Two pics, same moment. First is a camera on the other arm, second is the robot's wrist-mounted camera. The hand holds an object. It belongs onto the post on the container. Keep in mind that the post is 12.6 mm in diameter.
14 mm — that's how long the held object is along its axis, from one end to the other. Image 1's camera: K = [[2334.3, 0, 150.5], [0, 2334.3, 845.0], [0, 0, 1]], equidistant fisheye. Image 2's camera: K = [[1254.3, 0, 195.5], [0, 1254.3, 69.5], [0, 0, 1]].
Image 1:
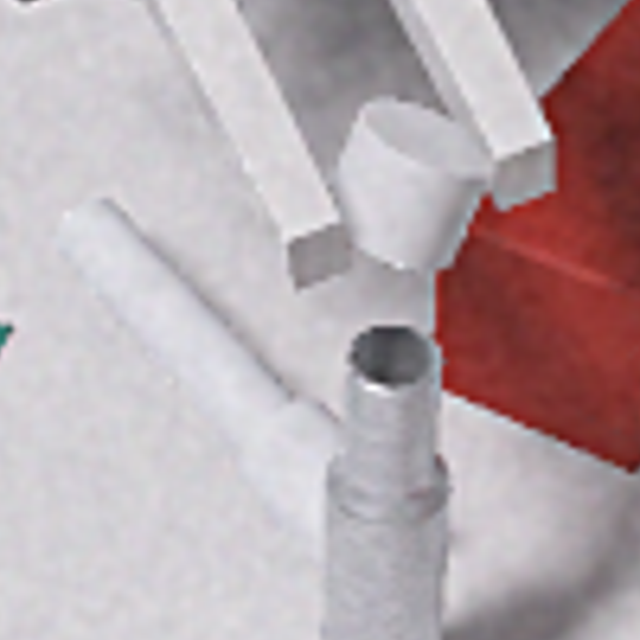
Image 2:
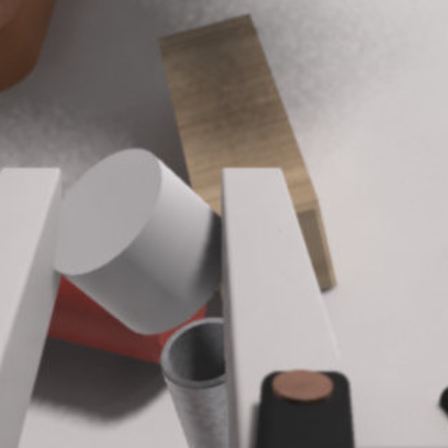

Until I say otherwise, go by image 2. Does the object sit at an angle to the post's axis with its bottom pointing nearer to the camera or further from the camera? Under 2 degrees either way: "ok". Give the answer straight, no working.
ok
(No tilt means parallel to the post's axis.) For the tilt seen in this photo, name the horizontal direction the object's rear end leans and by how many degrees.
Left, 25°
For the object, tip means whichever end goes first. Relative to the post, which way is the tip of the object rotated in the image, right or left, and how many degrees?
Right, 25 degrees
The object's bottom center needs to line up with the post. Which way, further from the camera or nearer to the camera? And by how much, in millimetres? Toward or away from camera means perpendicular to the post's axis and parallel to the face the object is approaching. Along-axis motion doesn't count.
further, 3.6 mm
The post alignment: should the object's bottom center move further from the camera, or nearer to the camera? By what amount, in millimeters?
further, 3.6 mm
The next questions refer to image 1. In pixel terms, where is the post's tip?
(393, 357)
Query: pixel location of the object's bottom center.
(386, 233)
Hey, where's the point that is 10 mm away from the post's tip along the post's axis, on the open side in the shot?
(396, 299)
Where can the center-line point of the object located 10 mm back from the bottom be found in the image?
(417, 164)
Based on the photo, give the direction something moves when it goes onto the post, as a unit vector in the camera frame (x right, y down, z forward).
[0.05, 0.56, 0.83]
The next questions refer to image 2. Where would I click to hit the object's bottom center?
(175, 272)
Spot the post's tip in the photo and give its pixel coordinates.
(205, 351)
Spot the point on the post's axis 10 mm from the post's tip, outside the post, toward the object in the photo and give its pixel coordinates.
(189, 297)
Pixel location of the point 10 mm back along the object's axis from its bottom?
(124, 228)
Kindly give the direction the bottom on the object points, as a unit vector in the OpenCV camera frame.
[0.60, 0.61, 0.52]
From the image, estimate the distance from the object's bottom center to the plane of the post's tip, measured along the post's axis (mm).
17.9 mm
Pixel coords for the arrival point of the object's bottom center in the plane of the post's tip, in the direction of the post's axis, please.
(207, 371)
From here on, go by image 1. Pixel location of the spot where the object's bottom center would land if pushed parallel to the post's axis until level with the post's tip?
(382, 338)
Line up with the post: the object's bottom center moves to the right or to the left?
right
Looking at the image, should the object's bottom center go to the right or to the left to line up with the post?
right
